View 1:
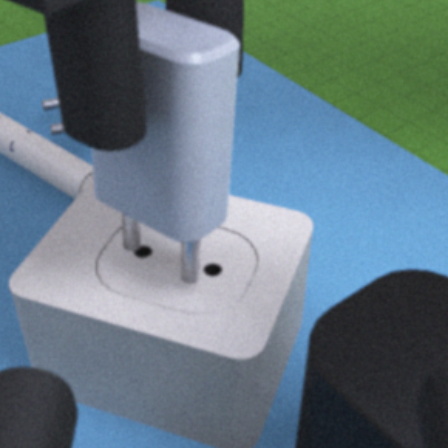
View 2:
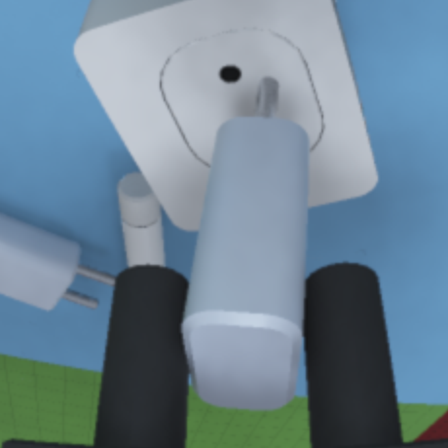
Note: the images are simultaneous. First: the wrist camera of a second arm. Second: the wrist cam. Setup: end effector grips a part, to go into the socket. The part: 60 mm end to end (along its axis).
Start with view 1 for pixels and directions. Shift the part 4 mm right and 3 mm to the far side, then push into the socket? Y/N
No. Swing the part's back end 3 deg left and 5 deg to the near side, pivoting on its tip. Twist it 17 deg counterclockwise, as seen from its back end. Then make that move, and push it straight in.
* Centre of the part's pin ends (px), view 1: (160, 263)
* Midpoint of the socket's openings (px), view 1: (177, 260)
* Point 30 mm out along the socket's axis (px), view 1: (172, 163)
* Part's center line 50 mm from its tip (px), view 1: (160, 73)
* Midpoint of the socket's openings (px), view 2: (244, 107)
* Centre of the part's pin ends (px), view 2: (267, 118)
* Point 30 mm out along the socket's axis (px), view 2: (245, 211)
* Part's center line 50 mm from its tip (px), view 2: (247, 319)
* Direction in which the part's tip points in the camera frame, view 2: [0.09, -0.68, 0.73]
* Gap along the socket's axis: 2 mm
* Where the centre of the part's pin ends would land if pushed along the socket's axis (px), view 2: (267, 111)
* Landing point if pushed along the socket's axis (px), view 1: (160, 269)
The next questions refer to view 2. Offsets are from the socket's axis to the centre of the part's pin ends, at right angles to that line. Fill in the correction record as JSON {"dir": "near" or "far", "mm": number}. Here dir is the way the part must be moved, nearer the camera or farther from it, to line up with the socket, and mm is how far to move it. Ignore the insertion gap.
{"dir": "near", "mm": 1}
